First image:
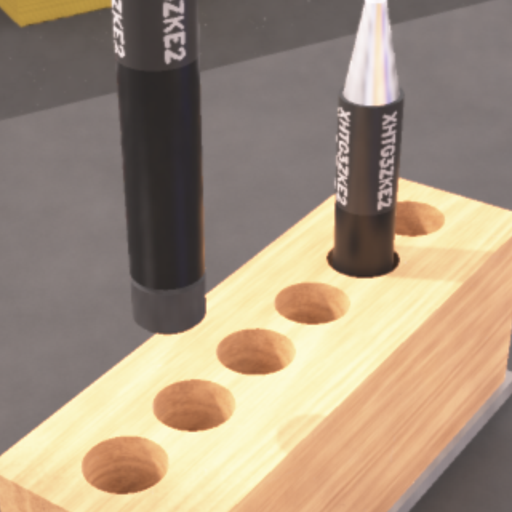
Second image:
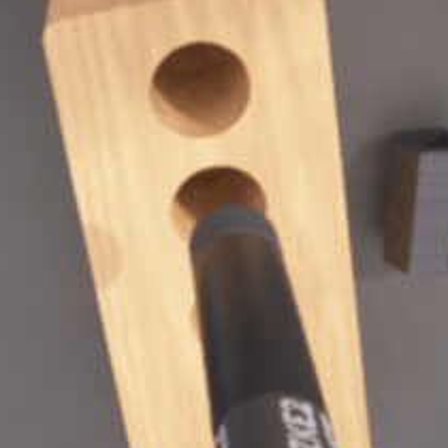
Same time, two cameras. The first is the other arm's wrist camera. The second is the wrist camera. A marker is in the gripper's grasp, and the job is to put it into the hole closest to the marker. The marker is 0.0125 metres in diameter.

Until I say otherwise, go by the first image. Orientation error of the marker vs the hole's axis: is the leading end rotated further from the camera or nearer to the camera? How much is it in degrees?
0.4° nearer
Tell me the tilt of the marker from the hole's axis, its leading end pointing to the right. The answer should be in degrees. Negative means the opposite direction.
-0.4
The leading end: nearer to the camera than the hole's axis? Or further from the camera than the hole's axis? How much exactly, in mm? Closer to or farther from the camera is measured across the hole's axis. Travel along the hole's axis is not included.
3.0 mm nearer
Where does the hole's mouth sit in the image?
[193, 404]
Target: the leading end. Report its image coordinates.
[169, 317]
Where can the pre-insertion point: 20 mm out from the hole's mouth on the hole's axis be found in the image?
[190, 313]
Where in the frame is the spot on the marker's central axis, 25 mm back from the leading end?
[163, 186]
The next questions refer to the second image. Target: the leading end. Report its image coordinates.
[232, 243]
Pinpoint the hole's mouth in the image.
[218, 210]
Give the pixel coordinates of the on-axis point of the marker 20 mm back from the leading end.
[247, 314]
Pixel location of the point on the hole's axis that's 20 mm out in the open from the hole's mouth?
[230, 268]
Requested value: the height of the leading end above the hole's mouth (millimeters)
21.5
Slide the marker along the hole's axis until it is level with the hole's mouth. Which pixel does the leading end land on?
[220, 182]
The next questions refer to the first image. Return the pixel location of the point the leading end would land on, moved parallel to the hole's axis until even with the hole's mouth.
[174, 416]
